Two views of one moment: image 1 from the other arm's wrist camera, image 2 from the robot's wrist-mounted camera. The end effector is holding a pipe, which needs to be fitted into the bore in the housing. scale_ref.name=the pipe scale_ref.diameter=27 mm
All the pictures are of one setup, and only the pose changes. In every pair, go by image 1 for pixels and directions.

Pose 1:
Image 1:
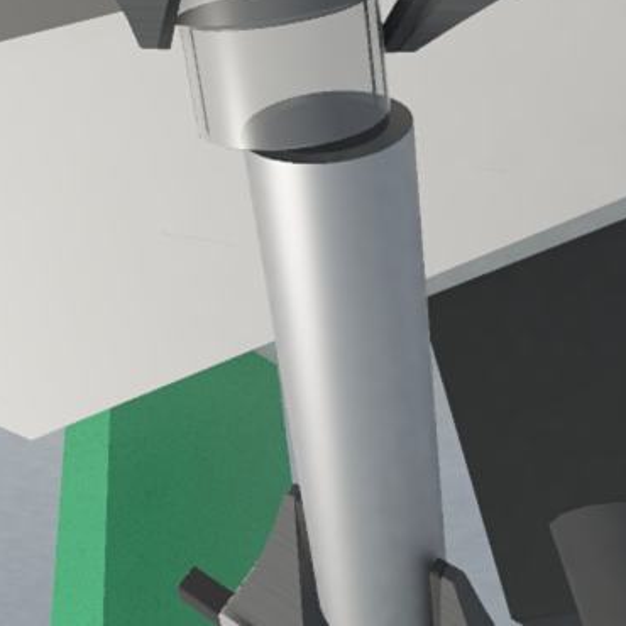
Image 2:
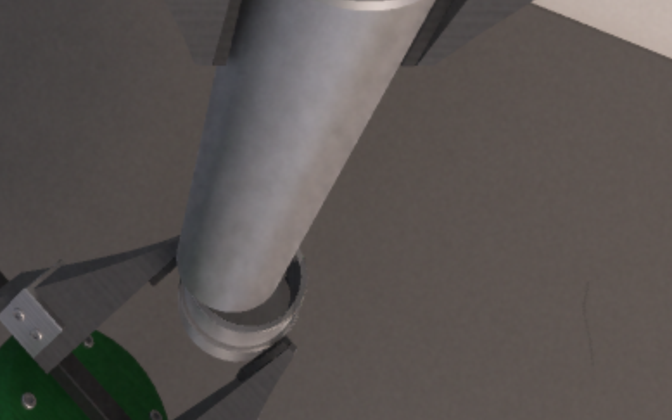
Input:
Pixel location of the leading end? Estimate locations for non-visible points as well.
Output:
(323, 124)

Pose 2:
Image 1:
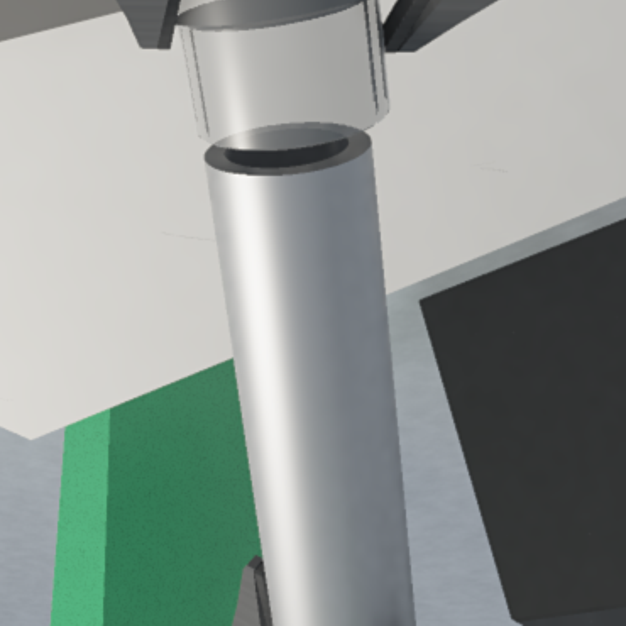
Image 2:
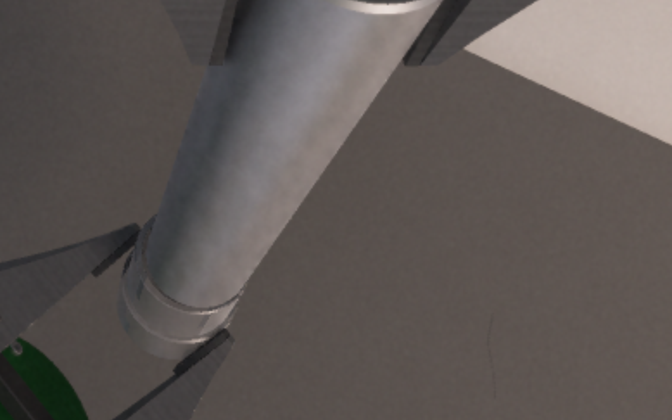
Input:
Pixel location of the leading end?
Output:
(285, 146)
